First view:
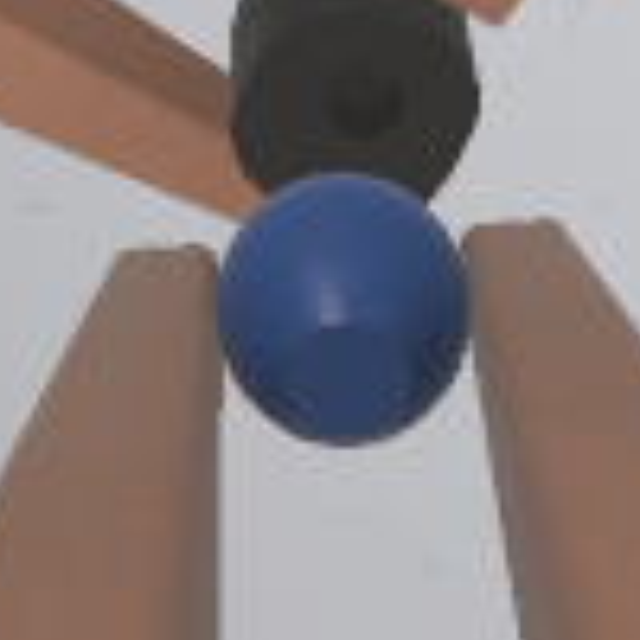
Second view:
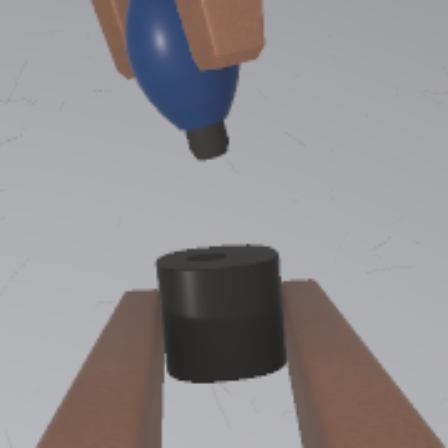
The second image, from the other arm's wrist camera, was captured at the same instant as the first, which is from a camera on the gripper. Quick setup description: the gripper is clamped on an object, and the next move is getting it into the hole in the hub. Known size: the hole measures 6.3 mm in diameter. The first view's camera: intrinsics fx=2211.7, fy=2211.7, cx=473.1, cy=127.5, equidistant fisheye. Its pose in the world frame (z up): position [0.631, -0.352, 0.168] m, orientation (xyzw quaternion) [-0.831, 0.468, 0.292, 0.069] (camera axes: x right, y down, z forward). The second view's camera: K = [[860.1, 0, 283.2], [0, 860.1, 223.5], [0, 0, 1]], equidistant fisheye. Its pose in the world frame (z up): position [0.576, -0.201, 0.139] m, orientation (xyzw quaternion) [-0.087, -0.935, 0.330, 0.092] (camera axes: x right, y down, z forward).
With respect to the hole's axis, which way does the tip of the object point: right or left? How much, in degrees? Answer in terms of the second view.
11 degrees right
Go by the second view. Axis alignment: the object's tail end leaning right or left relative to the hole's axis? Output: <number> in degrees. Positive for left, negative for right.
11
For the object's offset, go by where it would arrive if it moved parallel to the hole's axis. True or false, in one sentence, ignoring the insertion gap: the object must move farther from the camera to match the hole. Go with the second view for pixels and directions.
True, it must move farther from the camera.
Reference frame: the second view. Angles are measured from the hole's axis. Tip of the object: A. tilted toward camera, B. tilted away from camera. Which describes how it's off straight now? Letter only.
B
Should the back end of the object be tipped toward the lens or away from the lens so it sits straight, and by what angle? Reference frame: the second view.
Away from the lens, 7°
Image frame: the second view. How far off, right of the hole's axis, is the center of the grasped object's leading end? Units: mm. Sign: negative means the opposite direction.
2.2
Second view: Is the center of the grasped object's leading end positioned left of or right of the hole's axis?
right
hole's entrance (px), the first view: (364, 102)
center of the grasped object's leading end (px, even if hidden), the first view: (337, 222)
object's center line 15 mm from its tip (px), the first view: (342, 296)
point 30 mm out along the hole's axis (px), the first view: (387, 323)
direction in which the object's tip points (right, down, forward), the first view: [-0.08, -0.28, 0.96]
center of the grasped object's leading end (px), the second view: (212, 155)
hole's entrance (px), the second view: (206, 257)
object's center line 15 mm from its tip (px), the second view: (186, 59)
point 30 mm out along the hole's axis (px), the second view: (191, 62)
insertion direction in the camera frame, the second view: [0.07, 0.98, 0.16]
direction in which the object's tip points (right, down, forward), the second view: [0.24, 0.92, 0.30]
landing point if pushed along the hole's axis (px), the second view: (220, 258)
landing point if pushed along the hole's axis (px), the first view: (329, 113)
